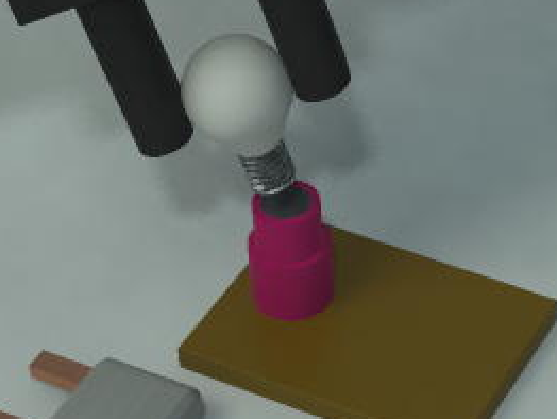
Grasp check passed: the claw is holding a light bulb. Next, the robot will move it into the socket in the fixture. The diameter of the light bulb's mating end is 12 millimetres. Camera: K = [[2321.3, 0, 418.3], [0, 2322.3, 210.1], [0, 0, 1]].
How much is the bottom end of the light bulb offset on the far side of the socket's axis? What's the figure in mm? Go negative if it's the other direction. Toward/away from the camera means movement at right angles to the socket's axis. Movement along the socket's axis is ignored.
-4

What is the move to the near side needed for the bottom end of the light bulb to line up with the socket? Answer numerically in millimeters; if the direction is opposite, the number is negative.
-4

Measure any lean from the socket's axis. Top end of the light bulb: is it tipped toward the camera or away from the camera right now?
away

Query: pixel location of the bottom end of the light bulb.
(274, 180)

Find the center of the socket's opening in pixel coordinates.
(285, 201)

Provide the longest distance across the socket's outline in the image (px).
51 px

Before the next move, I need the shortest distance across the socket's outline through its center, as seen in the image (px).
33 px

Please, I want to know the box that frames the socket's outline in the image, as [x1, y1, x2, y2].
[260, 185, 311, 218]

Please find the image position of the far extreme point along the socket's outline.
(284, 185)

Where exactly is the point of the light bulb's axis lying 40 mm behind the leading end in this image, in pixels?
(219, 46)

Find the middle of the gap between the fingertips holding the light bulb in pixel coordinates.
(242, 101)

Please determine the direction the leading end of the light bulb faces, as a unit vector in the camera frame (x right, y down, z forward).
[0.29, 0.77, 0.57]

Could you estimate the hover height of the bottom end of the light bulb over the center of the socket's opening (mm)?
10 mm

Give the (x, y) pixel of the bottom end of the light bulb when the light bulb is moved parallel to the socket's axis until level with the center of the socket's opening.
(277, 212)

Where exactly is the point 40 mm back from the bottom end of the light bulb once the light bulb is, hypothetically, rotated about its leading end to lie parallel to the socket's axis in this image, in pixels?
(262, 48)
